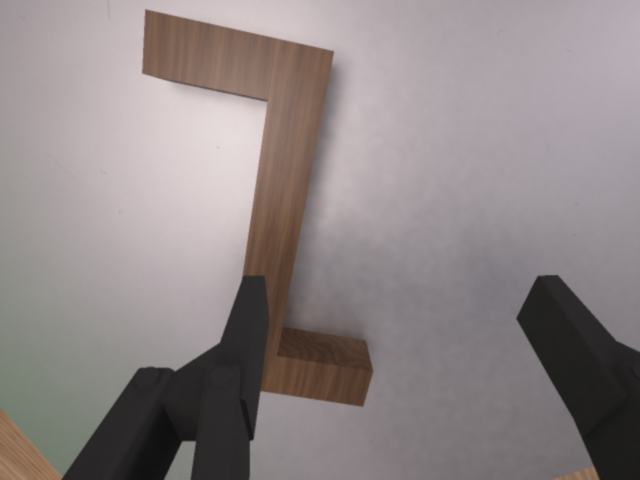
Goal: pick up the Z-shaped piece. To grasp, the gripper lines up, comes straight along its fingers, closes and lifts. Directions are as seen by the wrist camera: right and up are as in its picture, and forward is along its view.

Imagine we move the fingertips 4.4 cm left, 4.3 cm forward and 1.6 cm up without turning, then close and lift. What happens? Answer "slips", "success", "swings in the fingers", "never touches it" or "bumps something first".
success
